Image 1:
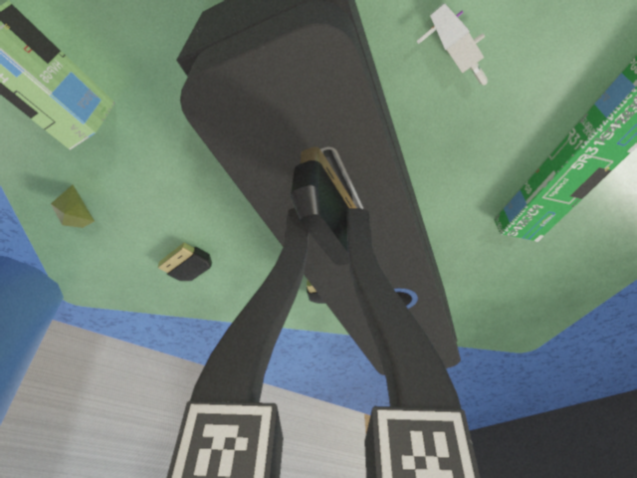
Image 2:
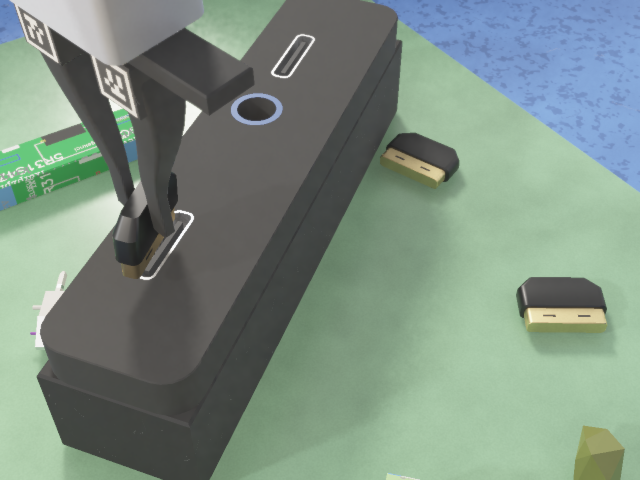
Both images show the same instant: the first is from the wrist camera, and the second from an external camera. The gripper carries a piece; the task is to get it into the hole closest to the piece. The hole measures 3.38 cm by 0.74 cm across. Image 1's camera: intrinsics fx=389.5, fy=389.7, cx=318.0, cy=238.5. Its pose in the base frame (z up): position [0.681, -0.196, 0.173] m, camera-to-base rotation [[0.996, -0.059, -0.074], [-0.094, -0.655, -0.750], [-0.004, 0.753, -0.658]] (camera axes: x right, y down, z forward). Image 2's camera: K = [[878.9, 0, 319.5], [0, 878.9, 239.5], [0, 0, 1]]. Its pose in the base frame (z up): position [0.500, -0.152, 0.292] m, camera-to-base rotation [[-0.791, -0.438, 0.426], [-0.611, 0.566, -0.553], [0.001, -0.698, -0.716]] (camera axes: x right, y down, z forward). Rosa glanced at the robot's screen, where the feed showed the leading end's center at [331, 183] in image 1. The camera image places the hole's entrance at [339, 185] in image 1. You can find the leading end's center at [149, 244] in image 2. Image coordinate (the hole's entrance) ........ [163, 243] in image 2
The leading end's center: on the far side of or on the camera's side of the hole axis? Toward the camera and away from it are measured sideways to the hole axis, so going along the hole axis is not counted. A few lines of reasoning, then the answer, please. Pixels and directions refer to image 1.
Image 1: leading end at [331, 183], hole at [339, 185]
Image 2: leading end at [149, 244], hole at [163, 243]
Let g be the gap along the axis, d the offset away from image 1's camera, and s the offset to the right in image 1
s ≈ -2.9 mm
In image 1 it looks -1.0 mm out along the axis: 0.66 g + 0.75 d + 0.01 s = -1.0
In image 2 it looks -4.8 mm across the axis (right is positive): 0.81 d - 0.59 s = -4.8
Solving: g = 7.7 mm, d = -8.0 mm
Answer: camera's side

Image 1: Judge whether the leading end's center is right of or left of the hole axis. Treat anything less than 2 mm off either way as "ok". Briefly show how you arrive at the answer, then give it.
Leading end at [331, 183], hole at [339, 185]
Gap along the axis ≈ 7.8 mm
Pushed straight in, it lands at [330, 168]
Its miss has a component of 8.1 px left
Scale that way ≈ 2.76 px/mm
Offset = 8.1 / 2.76 = 2.9 mm
Answer: left

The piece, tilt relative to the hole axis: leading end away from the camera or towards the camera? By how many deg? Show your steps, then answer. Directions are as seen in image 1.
Leading end at [331, 183]
20 mm back along its center line: [328, 227]
If it were straight, that would be at [332, 226]
The difference has a component of 1.8 px away from the camera
At about 2.2 px/mm, that's 1.8 / 2.2 = 0.8 mm
Its tail end leans asin(0.8 / 20) = 2° that way, so its leading end points towards the camera
Answer: 2° towards

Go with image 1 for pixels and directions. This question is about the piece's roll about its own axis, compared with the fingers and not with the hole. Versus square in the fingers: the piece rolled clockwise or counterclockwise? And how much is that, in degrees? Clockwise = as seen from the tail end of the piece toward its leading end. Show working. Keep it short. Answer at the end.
Across its leading end, its midline runs from [322, 186] to [339, 180]
Square in the fingers, that would run from [321, 183] to [340, 183]
So it's rolled about 27° counterclockwise
Answer: 27° counterclockwise

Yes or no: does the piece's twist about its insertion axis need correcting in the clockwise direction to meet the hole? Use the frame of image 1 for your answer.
Yes

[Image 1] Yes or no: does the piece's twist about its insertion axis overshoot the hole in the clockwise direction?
No
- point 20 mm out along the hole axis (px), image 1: [341, 225]
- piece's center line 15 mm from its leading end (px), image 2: [146, 214]
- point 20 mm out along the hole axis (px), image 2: [156, 203]
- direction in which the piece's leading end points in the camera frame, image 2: [-0.07, 0.69, 0.72]
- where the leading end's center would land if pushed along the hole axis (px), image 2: [152, 260]
